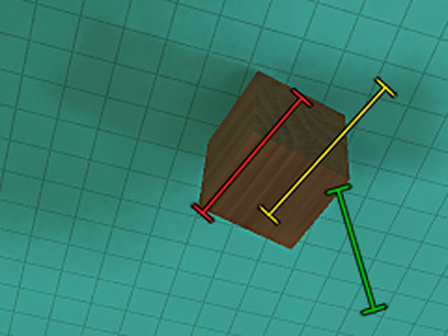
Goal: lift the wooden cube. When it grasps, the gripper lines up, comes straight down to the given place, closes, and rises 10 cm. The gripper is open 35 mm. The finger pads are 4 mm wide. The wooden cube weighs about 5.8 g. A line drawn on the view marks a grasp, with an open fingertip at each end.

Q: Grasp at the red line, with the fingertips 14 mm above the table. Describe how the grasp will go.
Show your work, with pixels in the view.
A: Open fingertips: (202, 213) and (301, 97)
Way in: clear.
The fingers overlap it by 7 mm from their tips.
Width at the pads: 21 mm
Once gripped, the pads press on it head-on.
Weight: about 5.8 g
Center of mass: (274, 159), 6 mm horizontally from the middle of where it's gripped
The pads can hold that.
Answer: It's held firmly, and lifts cleanly.
